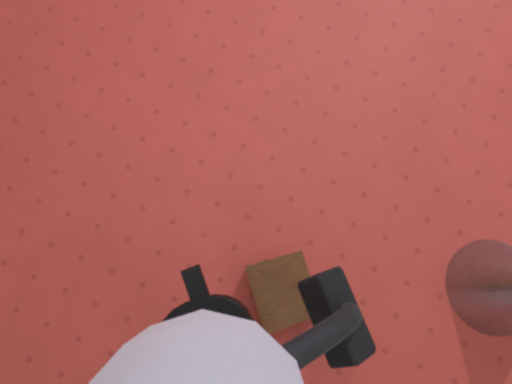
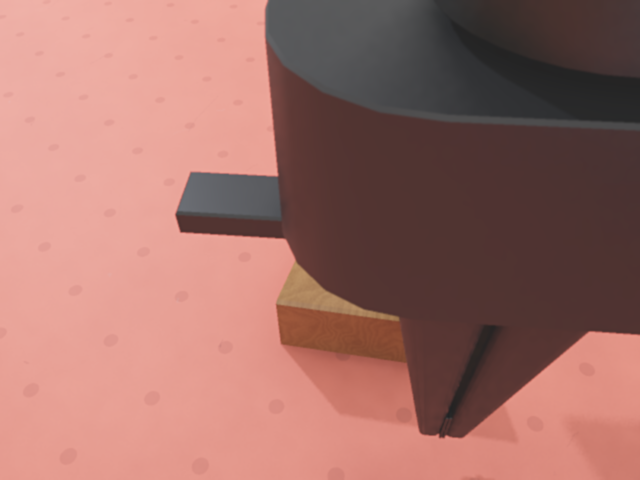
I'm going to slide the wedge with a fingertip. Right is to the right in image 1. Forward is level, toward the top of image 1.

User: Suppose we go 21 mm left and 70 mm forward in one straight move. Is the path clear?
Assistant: Yes
